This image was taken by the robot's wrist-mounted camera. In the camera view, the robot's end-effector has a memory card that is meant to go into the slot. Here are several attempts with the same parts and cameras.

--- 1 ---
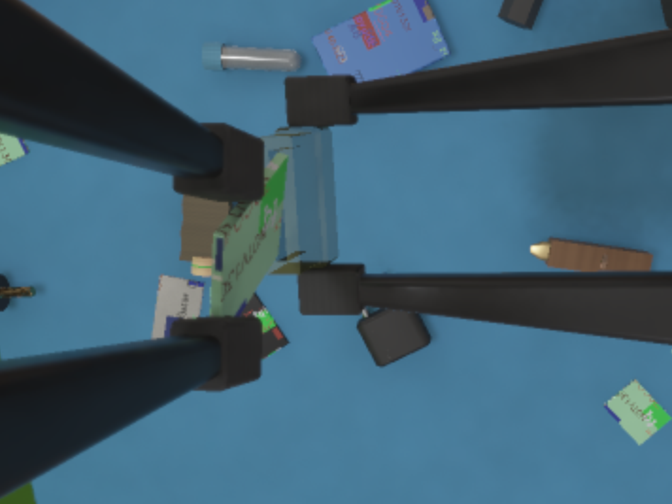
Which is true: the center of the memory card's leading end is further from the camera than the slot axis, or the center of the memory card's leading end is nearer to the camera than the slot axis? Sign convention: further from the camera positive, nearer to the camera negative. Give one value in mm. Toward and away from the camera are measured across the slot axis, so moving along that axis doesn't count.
-5.0

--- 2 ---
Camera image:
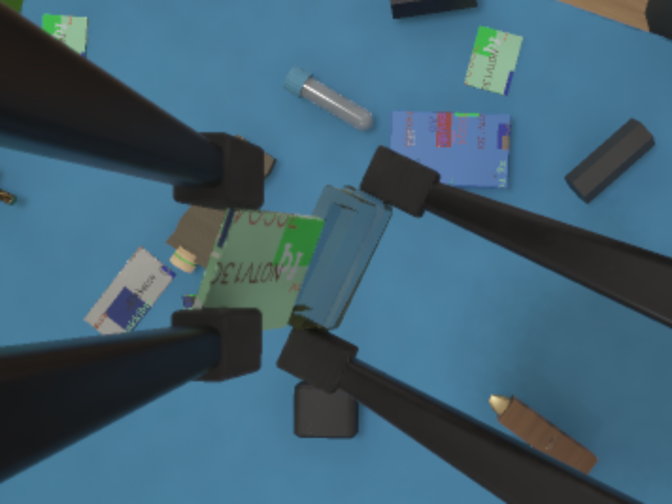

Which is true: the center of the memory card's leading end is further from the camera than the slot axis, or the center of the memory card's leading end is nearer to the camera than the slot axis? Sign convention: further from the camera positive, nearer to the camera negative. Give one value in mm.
1.1

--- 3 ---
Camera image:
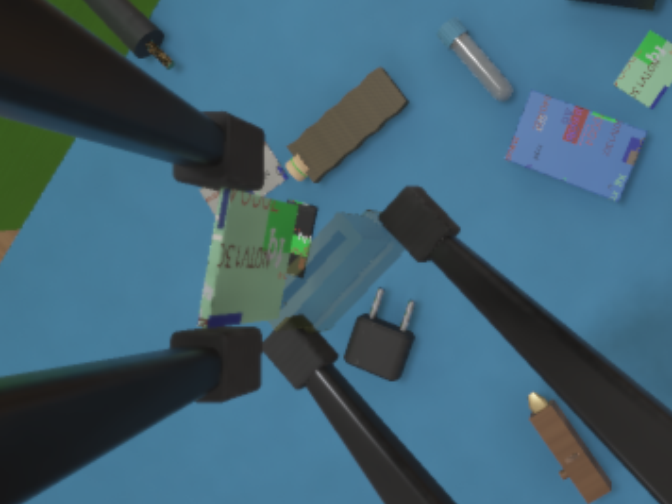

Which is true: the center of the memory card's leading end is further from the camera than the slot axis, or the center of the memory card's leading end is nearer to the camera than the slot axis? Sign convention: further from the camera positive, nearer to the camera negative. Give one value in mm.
-1.7

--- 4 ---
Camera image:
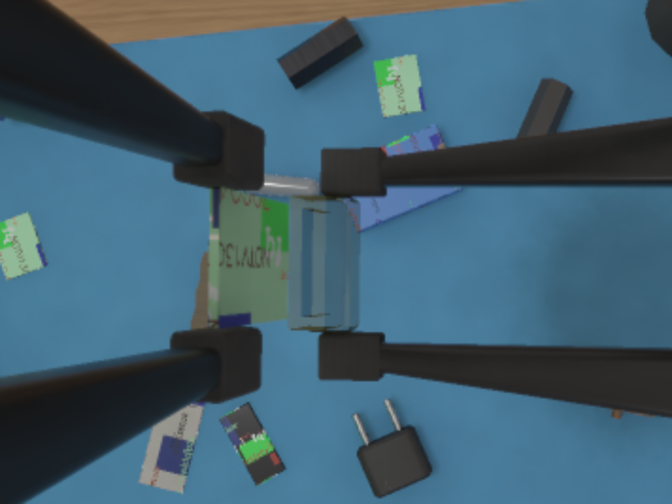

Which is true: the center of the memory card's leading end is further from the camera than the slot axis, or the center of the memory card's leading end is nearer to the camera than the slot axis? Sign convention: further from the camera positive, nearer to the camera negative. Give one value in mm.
0.0

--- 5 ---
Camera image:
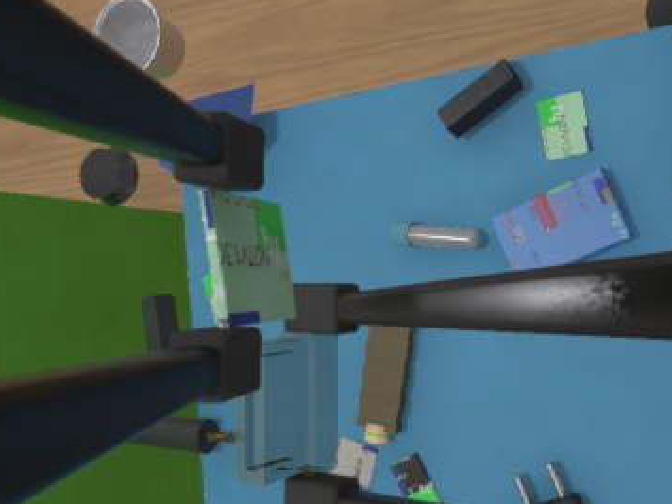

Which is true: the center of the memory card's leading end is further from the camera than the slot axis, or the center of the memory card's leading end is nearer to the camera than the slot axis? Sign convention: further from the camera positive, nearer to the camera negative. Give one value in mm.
-15.4

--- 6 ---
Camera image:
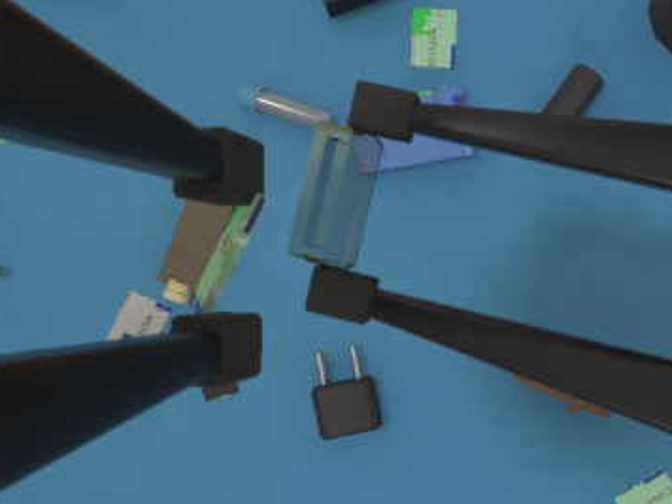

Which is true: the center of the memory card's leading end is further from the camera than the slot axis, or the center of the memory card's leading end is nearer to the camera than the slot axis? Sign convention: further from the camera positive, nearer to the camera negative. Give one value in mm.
13.3
